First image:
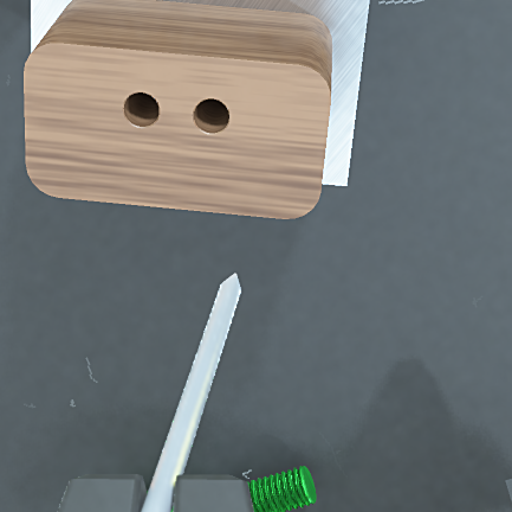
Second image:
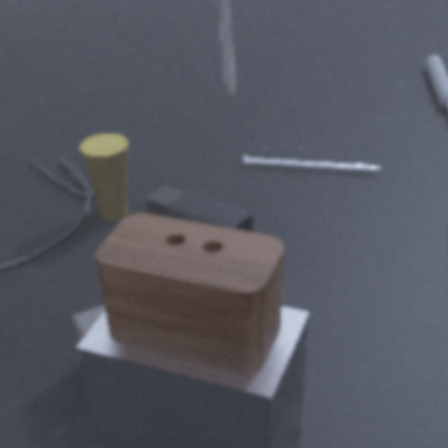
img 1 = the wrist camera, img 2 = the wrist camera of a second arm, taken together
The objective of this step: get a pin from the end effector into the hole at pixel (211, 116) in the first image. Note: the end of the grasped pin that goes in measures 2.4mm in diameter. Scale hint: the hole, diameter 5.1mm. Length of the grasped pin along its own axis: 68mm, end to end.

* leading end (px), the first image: [235, 274]
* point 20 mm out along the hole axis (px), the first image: [196, 170]
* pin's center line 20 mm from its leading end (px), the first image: [204, 366]
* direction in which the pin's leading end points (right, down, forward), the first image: [0.15, -0.51, 0.85]
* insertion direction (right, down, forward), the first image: [0.08, -0.51, 0.86]
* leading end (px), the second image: [231, 96]
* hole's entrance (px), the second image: [212, 246]
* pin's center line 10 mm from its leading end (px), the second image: [227, 47]
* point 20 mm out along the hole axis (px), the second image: [210, 174]
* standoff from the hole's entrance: 41 mm
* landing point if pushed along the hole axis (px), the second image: [234, 259]
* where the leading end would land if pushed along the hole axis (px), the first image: [257, 144]
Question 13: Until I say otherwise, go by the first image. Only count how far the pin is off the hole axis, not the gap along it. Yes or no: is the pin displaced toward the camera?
No
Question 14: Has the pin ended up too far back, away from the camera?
Yes
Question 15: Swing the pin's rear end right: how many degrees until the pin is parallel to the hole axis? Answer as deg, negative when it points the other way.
4
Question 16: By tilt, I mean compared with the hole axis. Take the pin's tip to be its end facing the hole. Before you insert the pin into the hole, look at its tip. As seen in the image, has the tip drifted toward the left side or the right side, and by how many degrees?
The right side, 4 degrees
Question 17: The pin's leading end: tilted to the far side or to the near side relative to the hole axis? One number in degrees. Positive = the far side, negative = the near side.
-1
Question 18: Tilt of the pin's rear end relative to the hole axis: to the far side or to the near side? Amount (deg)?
far side, 1°
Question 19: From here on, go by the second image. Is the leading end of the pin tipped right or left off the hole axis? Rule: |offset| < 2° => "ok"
right
